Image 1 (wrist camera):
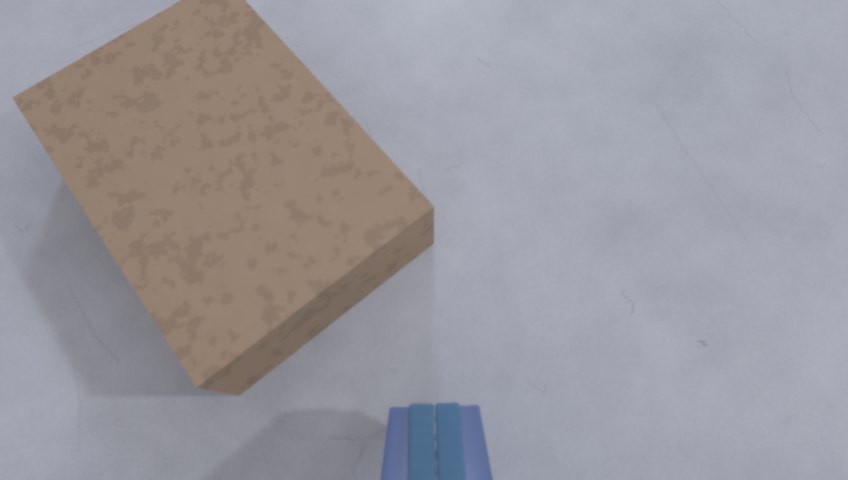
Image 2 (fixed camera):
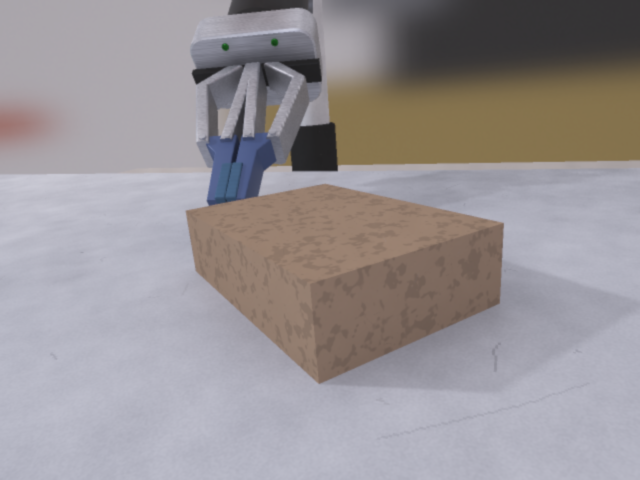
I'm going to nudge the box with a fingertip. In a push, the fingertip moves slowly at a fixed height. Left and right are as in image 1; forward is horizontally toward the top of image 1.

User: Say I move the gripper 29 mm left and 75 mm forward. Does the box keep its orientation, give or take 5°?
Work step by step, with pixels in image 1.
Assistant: The push goes from [435, 431] to [336, 164].
In image 1, it goes mostly up.
The center of mass is at [230, 173].
The push's line passes right of the center of mass.
Pushing up, right of the center of mass, turns it counterclockwise.
Answer: No.

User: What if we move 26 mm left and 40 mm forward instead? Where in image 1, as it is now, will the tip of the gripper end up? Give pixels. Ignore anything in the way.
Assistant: [340, 277]

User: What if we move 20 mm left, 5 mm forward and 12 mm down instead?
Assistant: [361, 411]

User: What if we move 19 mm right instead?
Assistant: [512, 429]
